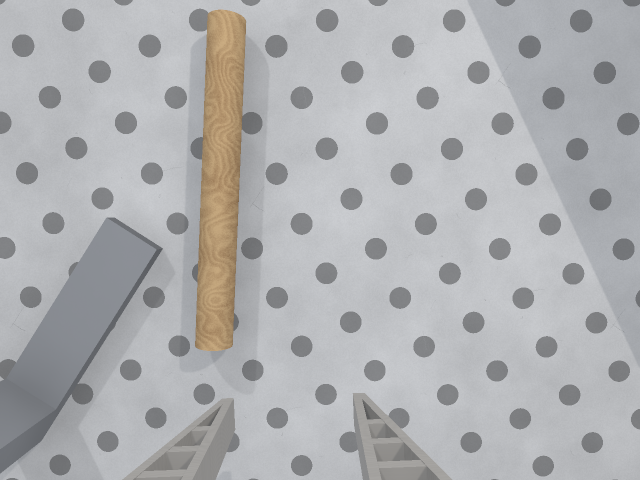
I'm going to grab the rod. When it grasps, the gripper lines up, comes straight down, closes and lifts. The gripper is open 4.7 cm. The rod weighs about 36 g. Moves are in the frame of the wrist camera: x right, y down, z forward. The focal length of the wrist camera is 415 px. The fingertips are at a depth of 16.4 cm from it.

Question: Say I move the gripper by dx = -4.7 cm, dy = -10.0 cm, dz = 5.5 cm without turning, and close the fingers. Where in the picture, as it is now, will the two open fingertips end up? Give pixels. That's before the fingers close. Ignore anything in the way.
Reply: (167, 180) and (256, 177)

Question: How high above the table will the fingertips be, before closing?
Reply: 2.1 cm

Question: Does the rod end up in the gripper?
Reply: No.
